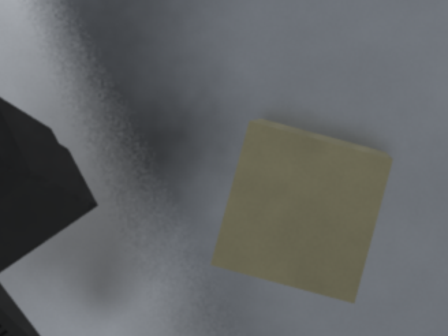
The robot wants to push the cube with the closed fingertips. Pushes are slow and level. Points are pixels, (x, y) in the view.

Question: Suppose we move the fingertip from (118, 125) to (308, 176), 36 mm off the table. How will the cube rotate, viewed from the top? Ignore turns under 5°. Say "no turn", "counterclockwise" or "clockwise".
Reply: clockwise
